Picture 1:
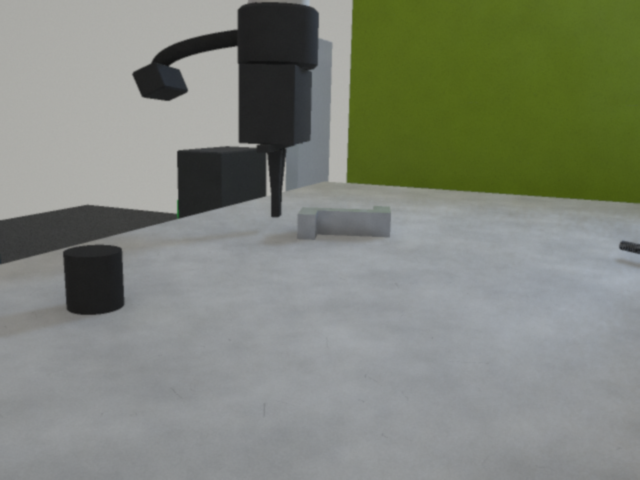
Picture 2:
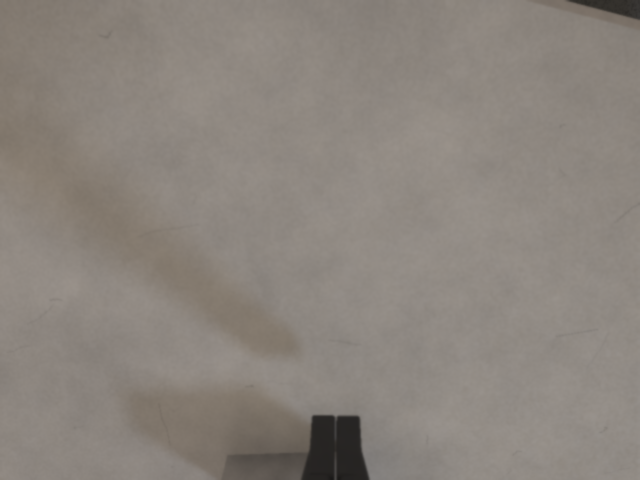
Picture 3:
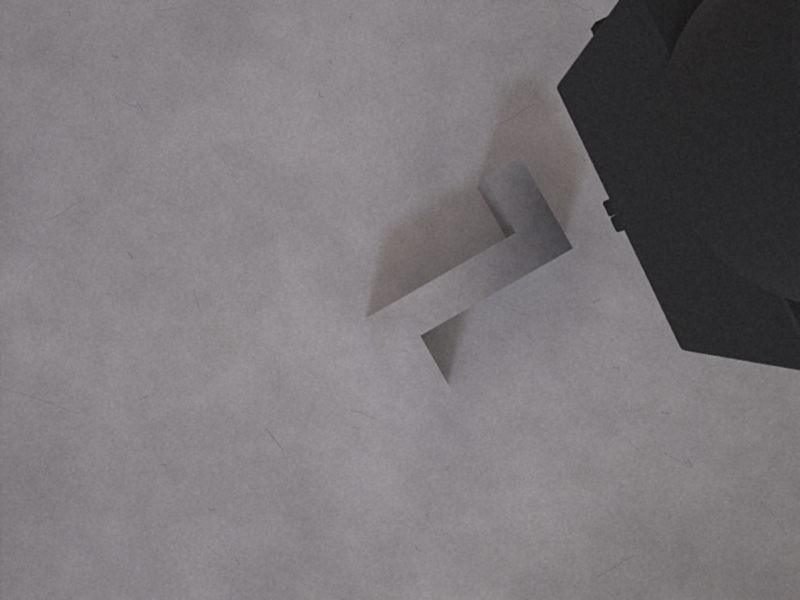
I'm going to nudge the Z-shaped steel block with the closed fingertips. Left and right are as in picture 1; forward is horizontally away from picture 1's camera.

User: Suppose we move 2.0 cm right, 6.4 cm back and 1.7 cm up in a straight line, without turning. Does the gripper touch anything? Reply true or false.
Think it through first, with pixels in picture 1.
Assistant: Path of the gripper's tip: (276, 216) to (295, 209)
Height above the table: 1.3 cm to 3.0 cm
Nothing is in the way.
Answer: false
